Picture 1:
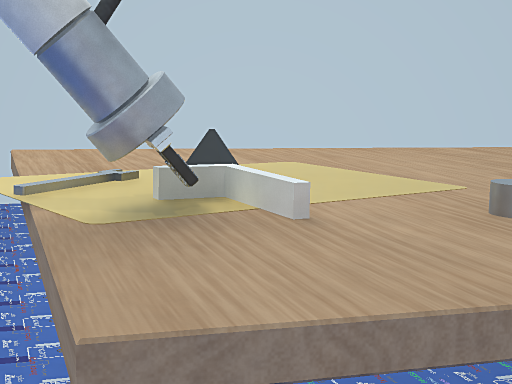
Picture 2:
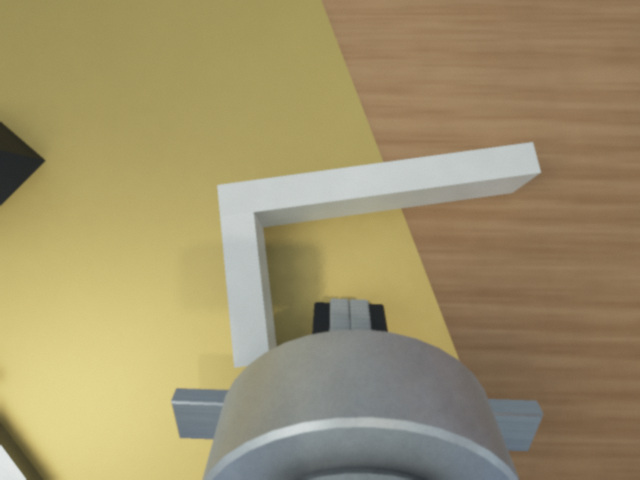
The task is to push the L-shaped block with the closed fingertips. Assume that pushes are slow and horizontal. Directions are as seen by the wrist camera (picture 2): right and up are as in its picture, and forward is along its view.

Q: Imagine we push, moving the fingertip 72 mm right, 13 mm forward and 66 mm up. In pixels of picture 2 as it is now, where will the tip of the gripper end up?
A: (501, 163)

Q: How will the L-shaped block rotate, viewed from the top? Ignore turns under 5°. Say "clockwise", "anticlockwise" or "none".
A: anticlockwise
